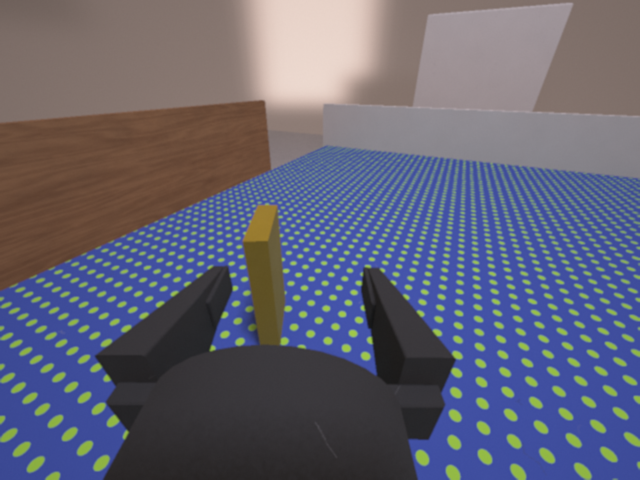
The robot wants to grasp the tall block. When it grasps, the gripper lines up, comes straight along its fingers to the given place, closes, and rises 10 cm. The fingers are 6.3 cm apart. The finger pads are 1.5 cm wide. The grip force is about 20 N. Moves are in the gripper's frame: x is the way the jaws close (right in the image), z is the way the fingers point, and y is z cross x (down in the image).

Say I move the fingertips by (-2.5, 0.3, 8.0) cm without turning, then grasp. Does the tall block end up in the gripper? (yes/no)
yes

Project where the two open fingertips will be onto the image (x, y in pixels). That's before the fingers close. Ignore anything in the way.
(229, 211) and (313, 212)
